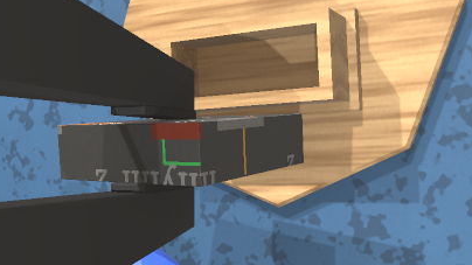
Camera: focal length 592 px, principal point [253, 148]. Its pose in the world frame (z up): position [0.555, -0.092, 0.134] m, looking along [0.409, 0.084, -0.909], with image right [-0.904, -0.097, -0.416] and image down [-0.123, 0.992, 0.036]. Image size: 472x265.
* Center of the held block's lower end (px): [236, 138]
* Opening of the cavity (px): [240, 63]
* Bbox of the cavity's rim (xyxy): [170, 22, 319, 99]
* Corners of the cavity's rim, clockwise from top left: [170, 42], [316, 22], [319, 86], [173, 99]
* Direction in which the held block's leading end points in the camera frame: [0.54, -0.09, 0.84]
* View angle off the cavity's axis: 26°
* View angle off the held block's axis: 34°
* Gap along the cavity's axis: 0.38 cm
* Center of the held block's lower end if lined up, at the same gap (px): [232, 61]
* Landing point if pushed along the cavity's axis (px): [244, 138]
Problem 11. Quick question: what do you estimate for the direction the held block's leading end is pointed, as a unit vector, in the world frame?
[-0.13, -0.07, -0.99]
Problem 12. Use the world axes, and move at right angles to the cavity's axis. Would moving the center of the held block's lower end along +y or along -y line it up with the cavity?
-y
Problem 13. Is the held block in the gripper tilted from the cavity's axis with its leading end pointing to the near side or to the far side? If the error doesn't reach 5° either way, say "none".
Near side
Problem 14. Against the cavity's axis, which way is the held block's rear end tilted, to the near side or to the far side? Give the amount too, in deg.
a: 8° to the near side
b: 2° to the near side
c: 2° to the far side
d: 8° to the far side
d
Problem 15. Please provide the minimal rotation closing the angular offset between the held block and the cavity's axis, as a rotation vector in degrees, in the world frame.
[4, -8, 0]
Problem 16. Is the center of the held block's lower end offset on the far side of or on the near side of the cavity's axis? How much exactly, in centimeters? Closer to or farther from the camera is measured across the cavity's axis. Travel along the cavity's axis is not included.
0.24 cm to the near side
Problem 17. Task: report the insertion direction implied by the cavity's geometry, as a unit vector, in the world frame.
[0.00, 0.00, -1.00]
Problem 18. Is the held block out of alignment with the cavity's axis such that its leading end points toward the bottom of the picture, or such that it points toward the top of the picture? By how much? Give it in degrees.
4° up
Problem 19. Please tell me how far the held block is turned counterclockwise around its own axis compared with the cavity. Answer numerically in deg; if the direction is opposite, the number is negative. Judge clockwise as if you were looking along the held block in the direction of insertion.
-2
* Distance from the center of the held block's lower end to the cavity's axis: 1.60 cm
